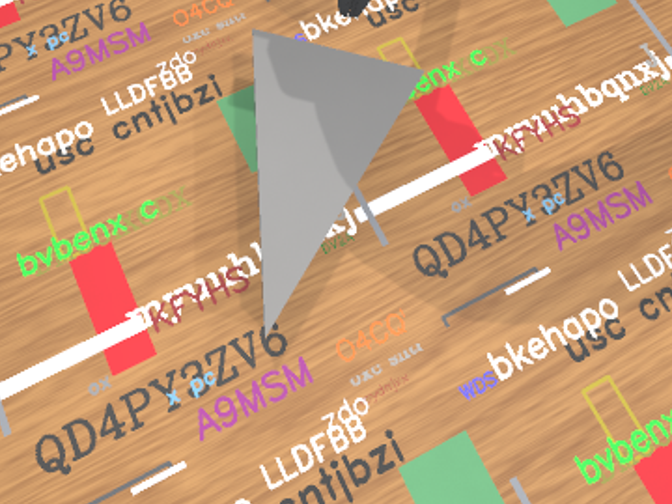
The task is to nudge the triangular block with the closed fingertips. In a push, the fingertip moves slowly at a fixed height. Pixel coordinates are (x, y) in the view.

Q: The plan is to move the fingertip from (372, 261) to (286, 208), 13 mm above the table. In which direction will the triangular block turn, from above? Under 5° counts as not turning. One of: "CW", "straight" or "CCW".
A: CW
